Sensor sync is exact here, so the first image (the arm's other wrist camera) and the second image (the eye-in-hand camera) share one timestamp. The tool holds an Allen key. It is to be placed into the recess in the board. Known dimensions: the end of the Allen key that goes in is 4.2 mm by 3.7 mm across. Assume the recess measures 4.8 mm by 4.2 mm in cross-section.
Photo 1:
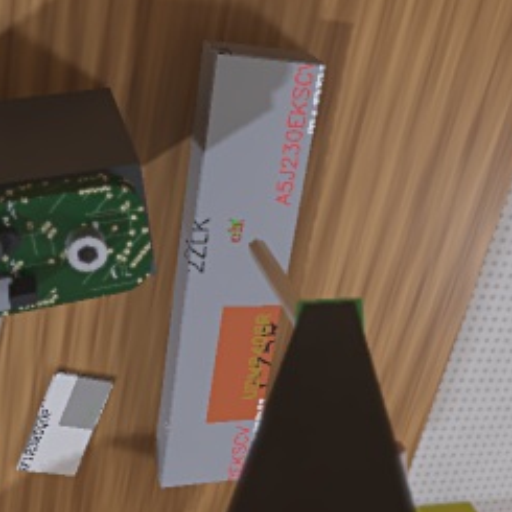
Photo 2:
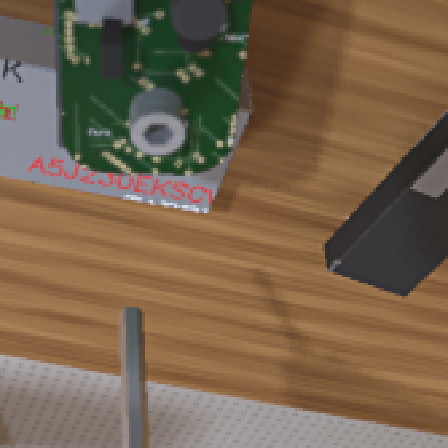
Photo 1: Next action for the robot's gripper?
Turn the Allen key 2° clockwise, as seen from its tail end. Move the Allen key 34.8 mm left and 10.7 mm towards the camera. Then slide it straight in.
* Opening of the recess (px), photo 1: (87, 254)
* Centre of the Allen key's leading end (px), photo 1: (256, 246)
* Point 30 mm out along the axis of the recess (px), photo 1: (101, 327)
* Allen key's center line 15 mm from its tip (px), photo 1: (275, 276)
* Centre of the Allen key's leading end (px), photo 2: (131, 312)
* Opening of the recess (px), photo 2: (158, 134)
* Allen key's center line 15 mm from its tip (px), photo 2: (133, 382)
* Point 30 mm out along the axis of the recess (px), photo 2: (162, 284)
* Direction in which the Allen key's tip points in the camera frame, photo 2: [-0.04, -0.75, 0.66]
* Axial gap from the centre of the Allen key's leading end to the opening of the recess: 4.9 mm
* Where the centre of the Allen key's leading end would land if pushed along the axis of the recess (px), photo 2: (131, 291)
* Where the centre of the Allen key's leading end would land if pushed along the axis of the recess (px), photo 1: (250, 237)
